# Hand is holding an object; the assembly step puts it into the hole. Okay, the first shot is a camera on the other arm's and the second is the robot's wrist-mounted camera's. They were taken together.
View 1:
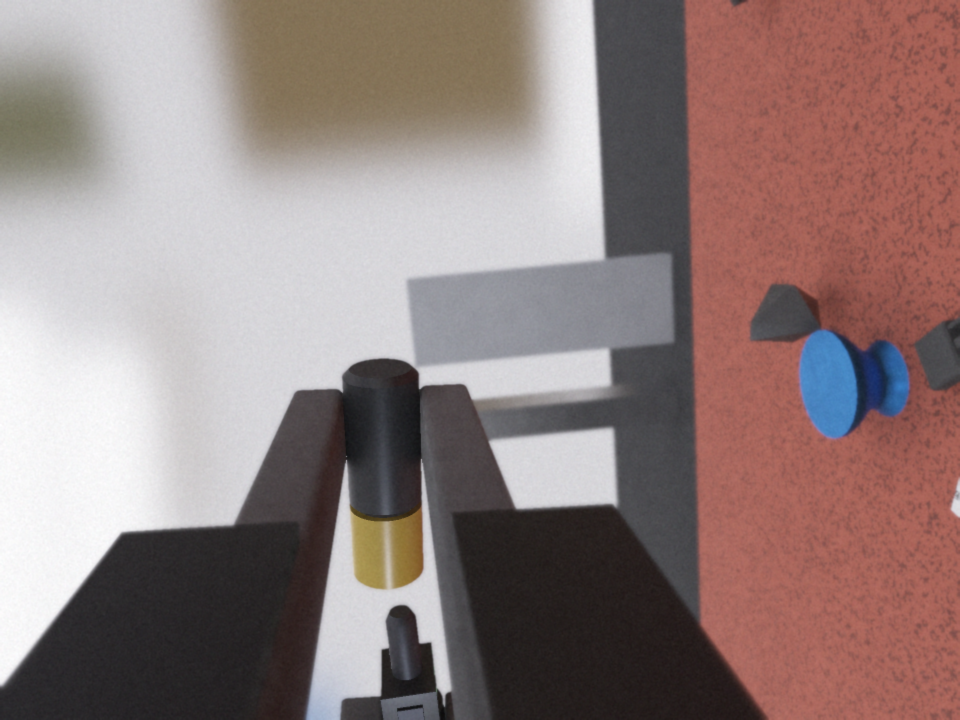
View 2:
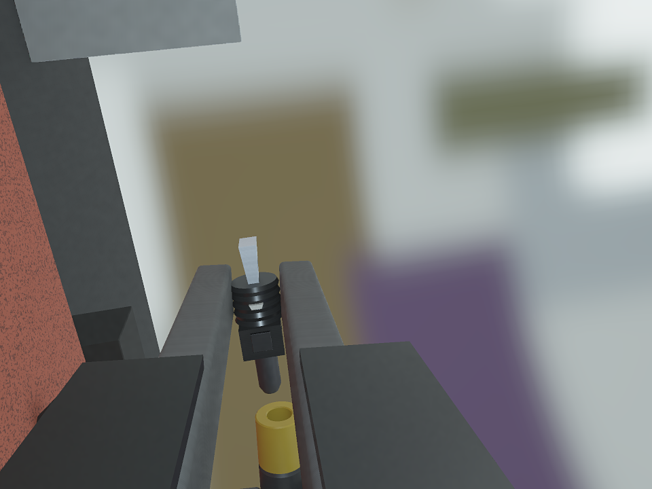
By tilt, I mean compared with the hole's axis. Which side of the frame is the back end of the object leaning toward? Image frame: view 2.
Left

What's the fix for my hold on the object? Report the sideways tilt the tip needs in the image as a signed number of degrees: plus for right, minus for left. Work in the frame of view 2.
-4.7°

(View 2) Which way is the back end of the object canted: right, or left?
It's canted left.

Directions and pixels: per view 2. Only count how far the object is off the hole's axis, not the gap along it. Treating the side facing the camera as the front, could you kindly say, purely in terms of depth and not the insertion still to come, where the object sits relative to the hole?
In front of it

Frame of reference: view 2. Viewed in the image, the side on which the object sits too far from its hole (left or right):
Left

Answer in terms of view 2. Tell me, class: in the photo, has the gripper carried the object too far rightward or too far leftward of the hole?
It has carried it too far leftward.

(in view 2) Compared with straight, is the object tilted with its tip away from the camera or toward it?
It's tilted with its tip away from the camera.
